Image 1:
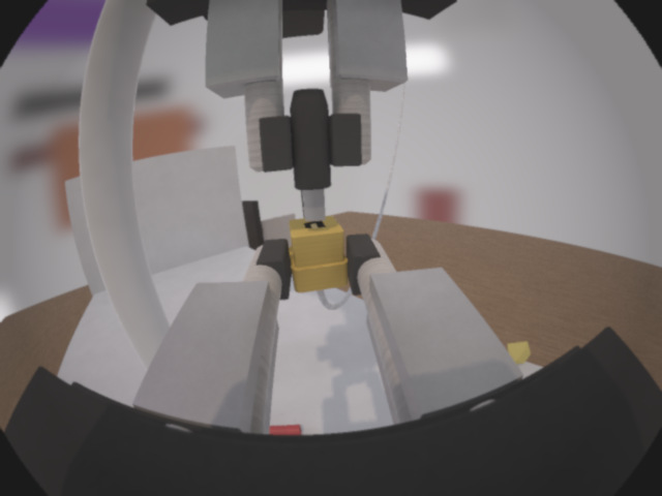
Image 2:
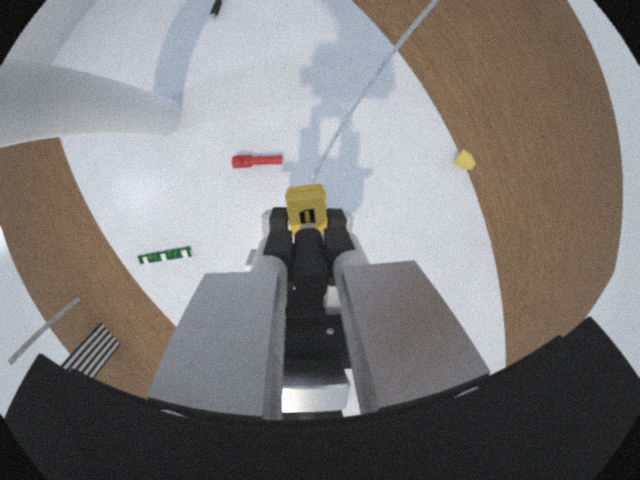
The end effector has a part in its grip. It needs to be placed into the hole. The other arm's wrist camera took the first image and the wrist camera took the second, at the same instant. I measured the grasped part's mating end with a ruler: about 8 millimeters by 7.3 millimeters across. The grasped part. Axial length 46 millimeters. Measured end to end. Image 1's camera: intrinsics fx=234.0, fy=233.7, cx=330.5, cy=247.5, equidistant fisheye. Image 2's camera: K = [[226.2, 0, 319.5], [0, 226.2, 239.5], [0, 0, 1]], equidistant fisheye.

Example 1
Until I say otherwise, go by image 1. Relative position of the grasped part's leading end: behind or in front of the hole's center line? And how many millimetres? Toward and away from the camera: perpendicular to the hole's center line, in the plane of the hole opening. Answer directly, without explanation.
5 mm in front

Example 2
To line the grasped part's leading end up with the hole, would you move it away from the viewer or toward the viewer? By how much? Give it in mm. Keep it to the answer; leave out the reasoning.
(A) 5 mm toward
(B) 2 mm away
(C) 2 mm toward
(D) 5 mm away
D

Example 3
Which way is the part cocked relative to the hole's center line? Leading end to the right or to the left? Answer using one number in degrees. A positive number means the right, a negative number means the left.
0
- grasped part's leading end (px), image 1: (314, 218)
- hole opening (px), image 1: (314, 224)
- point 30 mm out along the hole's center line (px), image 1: (309, 148)
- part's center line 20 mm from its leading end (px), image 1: (311, 164)
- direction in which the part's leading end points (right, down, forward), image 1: [0.03, 0.90, 0.43]
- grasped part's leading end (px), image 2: (307, 230)
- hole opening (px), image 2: (307, 217)
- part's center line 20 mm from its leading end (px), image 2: (308, 249)
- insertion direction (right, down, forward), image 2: [-0.07, -0.45, 0.89]
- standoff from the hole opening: 5 mm
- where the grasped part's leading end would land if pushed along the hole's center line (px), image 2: (307, 226)
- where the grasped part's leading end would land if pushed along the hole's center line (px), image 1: (315, 229)

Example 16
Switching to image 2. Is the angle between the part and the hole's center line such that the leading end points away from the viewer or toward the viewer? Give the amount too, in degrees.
0°
